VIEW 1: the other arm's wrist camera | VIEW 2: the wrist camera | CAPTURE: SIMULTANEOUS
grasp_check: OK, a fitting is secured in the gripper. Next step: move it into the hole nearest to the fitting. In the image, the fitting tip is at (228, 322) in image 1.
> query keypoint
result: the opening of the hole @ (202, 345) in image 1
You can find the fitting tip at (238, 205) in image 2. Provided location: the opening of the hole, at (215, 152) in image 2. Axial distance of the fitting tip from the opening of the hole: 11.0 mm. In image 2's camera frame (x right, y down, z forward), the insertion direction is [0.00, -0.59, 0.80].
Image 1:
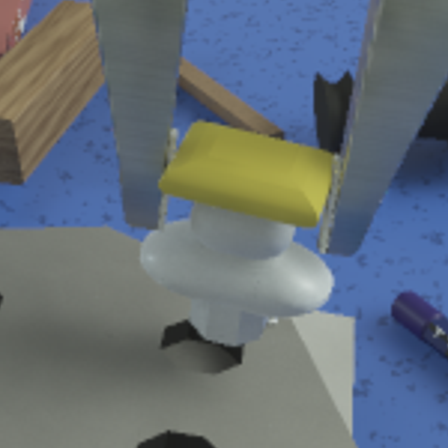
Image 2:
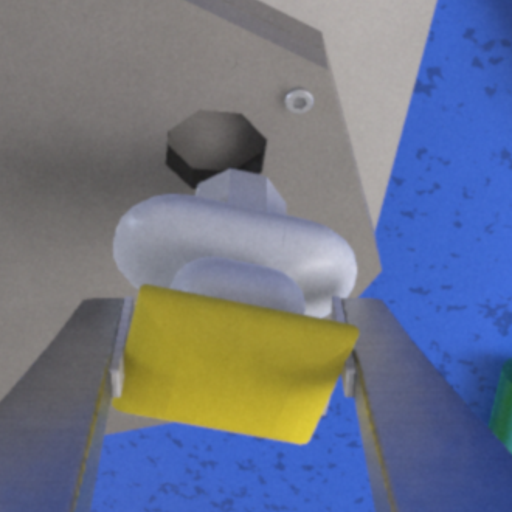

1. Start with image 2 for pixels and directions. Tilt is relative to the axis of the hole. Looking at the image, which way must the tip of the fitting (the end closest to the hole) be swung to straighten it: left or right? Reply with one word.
left
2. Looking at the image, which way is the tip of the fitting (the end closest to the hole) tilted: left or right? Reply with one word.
right
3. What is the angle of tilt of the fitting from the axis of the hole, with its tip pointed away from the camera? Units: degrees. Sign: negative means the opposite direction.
1
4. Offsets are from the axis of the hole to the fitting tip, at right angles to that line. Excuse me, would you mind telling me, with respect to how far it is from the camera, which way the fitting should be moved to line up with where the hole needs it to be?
Nearer the camera
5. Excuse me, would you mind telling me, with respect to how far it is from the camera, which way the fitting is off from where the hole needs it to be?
Too far from the camera
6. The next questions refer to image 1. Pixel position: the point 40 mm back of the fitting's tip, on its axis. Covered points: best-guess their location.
(252, 169)
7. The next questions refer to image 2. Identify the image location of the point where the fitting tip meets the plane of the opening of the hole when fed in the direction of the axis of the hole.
(237, 169)
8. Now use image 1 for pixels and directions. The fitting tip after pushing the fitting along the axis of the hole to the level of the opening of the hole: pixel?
(220, 359)
